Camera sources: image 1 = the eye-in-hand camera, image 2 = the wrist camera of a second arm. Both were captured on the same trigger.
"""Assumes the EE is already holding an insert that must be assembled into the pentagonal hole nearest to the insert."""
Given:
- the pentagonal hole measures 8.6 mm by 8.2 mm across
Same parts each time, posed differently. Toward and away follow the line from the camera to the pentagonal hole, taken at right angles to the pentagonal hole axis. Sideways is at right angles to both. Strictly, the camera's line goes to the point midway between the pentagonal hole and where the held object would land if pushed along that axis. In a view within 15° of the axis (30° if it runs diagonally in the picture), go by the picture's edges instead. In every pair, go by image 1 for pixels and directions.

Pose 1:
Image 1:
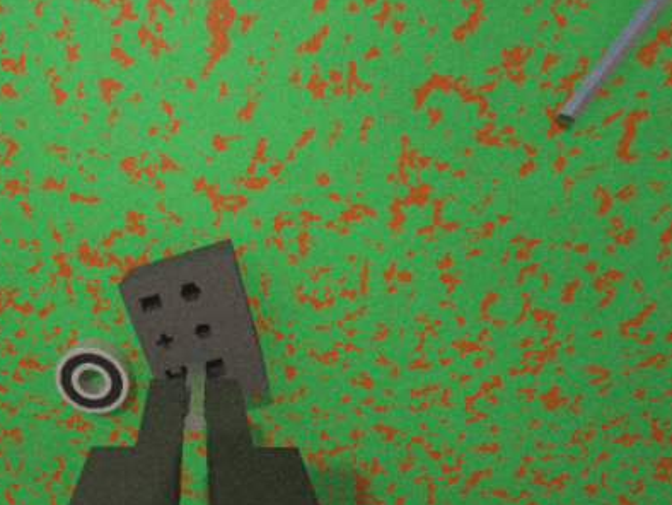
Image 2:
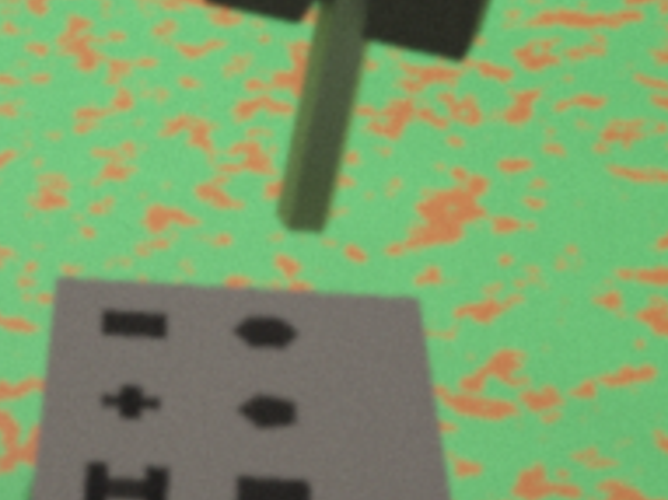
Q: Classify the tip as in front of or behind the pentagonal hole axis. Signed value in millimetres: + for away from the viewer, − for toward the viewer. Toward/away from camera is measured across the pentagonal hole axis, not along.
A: -1.5
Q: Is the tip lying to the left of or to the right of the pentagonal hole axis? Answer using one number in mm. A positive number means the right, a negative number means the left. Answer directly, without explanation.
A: -0.6
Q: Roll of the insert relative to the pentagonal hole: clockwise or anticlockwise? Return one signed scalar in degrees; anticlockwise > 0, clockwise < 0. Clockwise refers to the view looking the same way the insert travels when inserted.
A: -17
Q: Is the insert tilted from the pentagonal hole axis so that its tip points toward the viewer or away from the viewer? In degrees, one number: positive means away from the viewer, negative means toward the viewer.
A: 1
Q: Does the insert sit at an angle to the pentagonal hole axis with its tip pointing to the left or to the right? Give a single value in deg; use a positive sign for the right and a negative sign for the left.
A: -1

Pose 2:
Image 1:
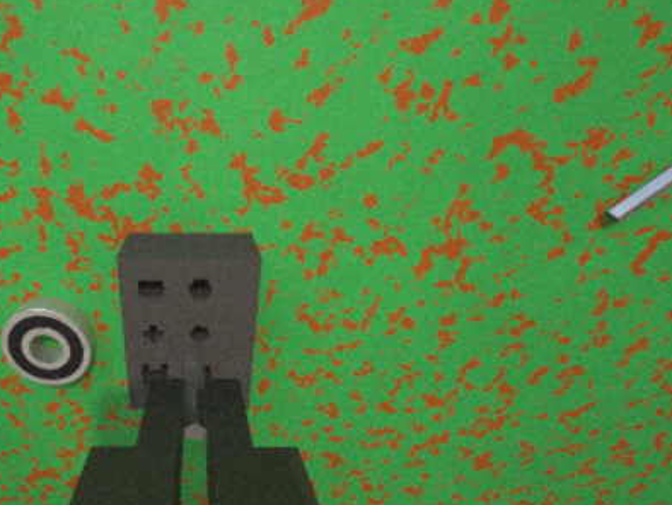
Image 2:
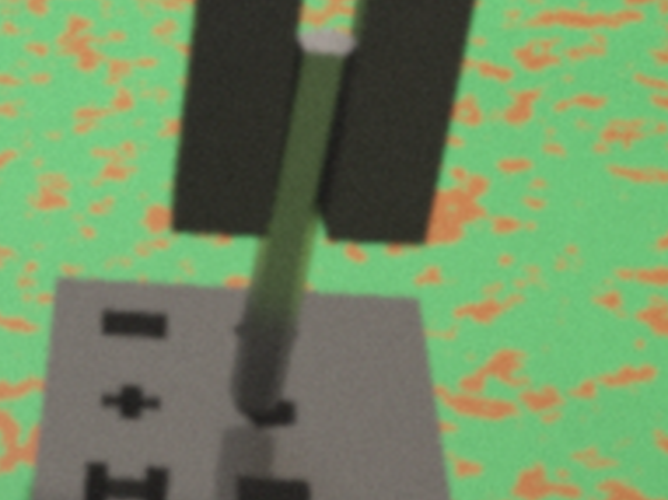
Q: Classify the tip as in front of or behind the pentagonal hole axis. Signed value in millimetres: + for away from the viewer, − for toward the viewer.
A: 3.3
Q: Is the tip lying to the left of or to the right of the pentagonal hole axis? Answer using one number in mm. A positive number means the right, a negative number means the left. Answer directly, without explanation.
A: -2.8
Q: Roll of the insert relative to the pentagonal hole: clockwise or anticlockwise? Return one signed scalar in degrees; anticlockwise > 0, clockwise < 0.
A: -25
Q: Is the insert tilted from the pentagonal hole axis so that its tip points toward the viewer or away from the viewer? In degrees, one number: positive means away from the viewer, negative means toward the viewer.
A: 0
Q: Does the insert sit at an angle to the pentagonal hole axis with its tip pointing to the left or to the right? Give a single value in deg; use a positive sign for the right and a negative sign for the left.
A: -1

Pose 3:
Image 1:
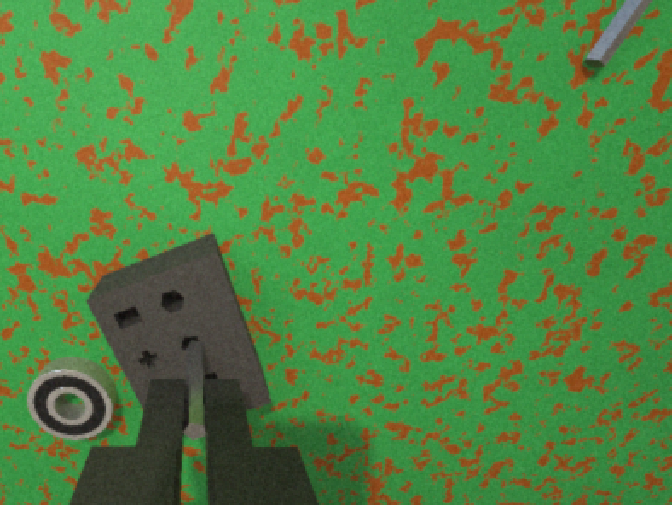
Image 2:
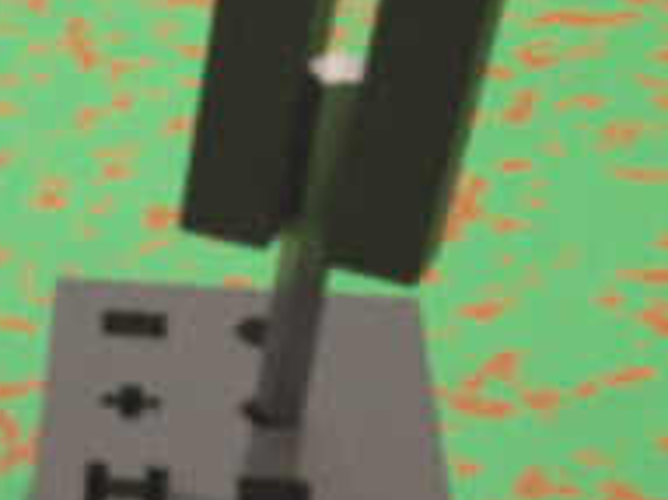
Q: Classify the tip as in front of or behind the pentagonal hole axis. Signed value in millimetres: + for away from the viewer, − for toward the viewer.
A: 0.4
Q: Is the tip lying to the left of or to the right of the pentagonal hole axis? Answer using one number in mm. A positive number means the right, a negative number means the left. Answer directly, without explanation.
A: 1.7
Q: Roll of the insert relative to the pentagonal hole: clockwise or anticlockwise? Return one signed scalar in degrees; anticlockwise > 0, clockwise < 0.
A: -12
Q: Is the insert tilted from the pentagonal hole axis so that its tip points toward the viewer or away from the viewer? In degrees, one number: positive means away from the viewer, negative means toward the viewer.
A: -4
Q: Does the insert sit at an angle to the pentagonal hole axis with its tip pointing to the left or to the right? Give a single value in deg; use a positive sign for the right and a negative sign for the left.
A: 0

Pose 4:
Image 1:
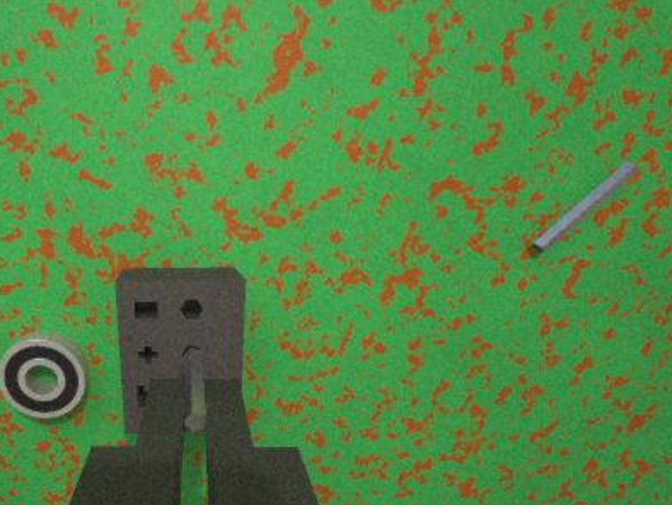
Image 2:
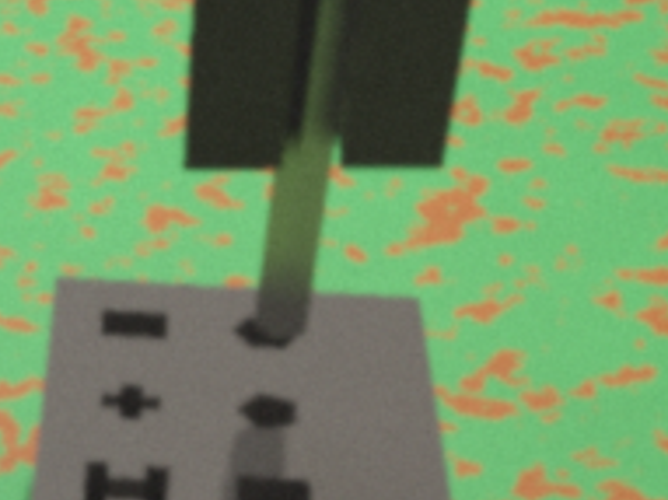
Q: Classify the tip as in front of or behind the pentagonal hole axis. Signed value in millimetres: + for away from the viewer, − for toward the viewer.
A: -3.9
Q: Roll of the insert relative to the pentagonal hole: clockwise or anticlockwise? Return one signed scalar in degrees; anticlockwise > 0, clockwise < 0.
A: 0
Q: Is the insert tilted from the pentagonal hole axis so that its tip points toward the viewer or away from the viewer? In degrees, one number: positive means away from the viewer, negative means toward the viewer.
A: -2
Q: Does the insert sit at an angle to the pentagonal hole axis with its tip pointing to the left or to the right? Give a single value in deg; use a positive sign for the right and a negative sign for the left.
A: 3

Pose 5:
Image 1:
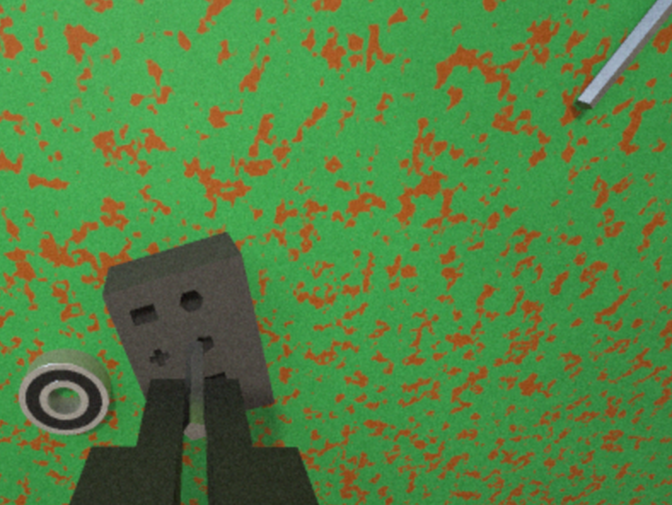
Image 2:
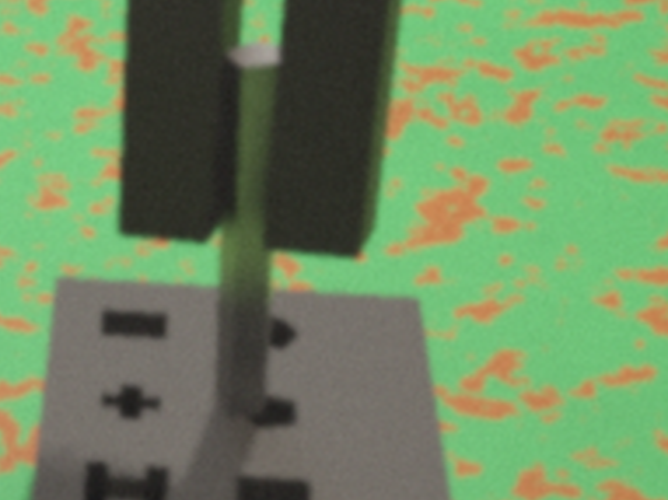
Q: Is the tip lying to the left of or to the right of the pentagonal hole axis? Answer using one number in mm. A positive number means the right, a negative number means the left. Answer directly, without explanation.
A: -4.0
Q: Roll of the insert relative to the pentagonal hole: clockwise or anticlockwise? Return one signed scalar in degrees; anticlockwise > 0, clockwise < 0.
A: -9
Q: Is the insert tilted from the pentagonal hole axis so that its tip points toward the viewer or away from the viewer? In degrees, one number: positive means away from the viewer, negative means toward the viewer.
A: 0
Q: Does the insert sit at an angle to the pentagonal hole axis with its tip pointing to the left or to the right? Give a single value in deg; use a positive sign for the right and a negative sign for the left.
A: 6

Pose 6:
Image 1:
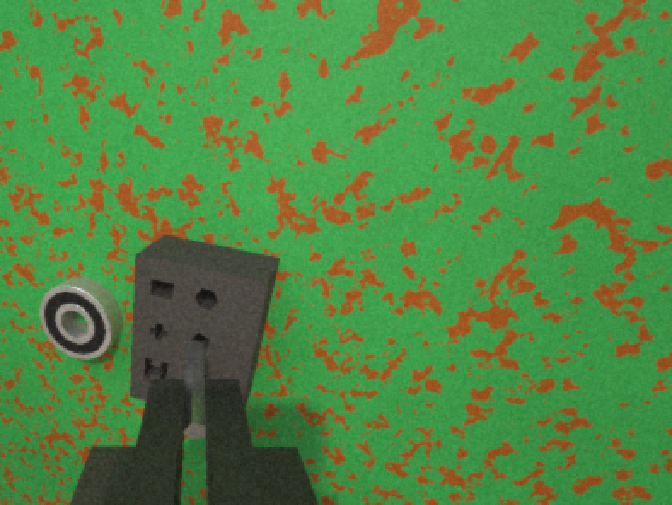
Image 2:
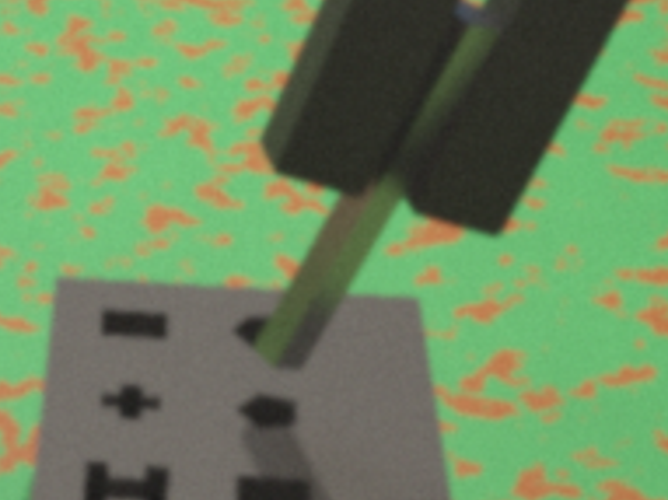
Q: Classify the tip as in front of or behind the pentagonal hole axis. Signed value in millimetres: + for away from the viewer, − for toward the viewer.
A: -2.0
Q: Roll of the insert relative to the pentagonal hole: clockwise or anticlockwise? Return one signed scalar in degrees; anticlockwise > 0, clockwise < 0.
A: 5
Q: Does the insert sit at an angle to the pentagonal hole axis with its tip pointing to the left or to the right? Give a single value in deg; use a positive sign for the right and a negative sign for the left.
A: -16
